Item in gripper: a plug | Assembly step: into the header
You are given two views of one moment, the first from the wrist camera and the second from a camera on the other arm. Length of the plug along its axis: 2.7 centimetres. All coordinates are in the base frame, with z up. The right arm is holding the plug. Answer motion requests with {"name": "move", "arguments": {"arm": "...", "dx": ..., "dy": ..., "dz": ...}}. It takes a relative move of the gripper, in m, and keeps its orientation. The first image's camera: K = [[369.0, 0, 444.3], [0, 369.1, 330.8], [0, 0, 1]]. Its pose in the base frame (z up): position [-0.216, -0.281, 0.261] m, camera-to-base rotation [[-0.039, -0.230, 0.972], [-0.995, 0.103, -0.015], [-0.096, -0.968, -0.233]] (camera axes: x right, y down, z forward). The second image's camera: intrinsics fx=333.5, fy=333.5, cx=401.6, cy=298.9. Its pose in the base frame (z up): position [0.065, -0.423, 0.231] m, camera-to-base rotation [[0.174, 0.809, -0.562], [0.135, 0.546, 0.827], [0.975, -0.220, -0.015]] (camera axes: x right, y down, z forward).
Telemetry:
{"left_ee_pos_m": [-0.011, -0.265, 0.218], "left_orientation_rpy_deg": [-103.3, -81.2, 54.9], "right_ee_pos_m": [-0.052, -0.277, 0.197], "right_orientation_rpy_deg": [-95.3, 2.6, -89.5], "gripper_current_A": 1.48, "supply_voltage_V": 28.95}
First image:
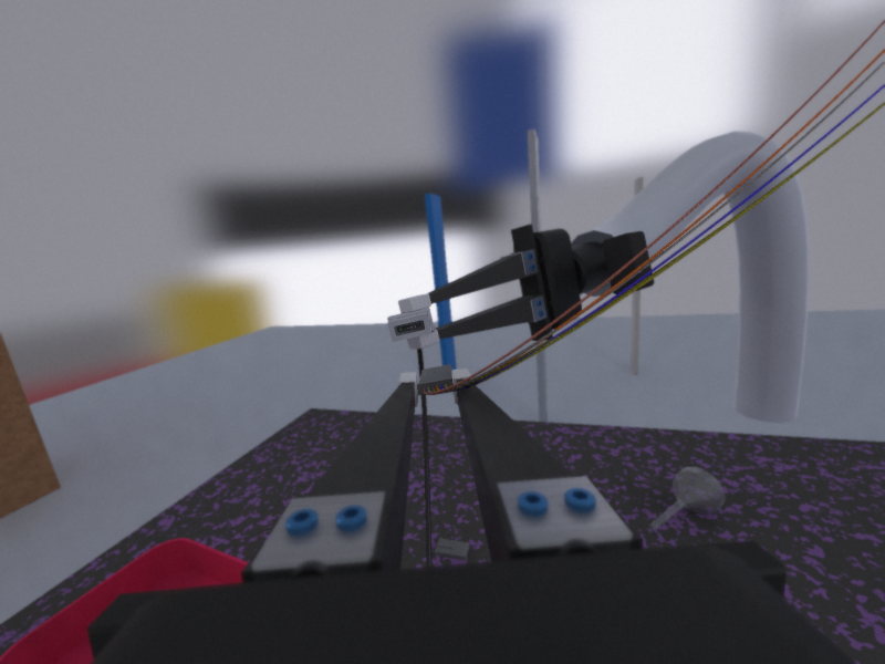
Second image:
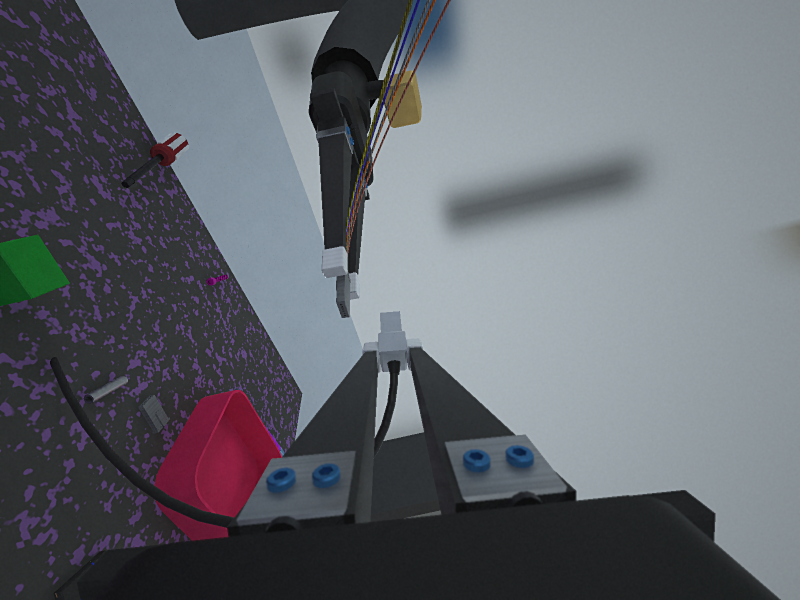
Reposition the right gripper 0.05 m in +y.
{"name": "move", "arguments": {"arm": "right", "dx": 0.000, "dy": 0.050, "dz": 0.000}}
